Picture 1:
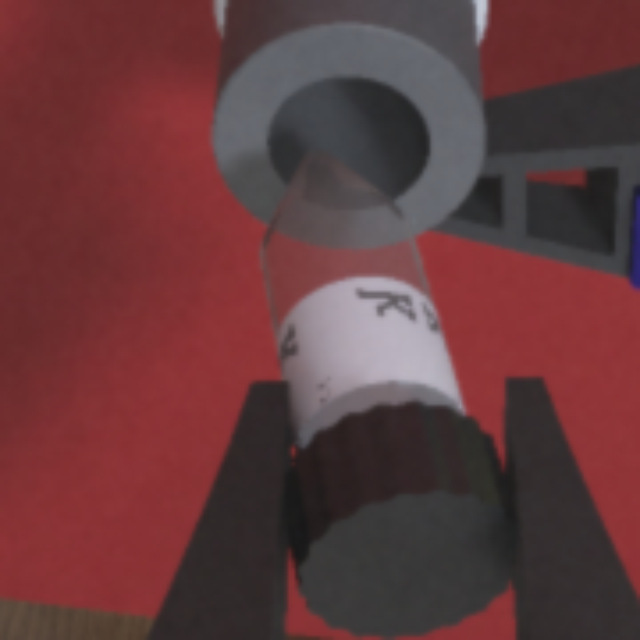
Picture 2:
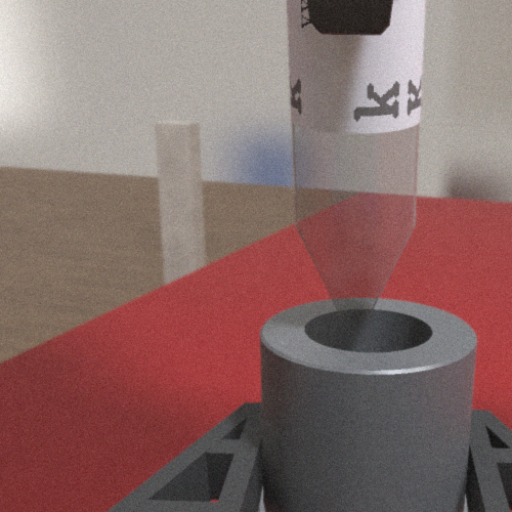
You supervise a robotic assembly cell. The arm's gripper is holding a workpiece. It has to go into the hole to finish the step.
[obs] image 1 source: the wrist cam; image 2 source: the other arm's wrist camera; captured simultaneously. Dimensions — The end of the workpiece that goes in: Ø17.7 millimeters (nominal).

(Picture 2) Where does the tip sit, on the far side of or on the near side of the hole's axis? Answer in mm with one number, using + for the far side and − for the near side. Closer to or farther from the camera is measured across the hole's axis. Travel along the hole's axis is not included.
4

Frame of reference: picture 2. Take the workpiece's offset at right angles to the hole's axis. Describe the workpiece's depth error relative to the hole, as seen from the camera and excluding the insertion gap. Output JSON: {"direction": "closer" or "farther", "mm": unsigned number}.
{"direction": "farther", "mm": 4}

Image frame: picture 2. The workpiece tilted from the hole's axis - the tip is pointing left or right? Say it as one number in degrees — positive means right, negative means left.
1

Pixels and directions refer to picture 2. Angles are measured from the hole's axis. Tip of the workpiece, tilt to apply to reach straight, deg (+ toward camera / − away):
9°
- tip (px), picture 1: (317, 165)
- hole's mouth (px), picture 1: (349, 145)
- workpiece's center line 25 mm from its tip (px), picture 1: (349, 302)
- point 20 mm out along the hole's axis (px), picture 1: (347, 254)
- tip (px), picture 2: (354, 317)
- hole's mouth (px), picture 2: (368, 329)
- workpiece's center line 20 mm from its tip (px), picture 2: (355, 195)
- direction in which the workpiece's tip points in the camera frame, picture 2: [0.00, 0.90, 0.44]
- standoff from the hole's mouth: 1 mm
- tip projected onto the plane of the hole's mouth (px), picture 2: (354, 320)
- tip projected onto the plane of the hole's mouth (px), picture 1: (317, 162)
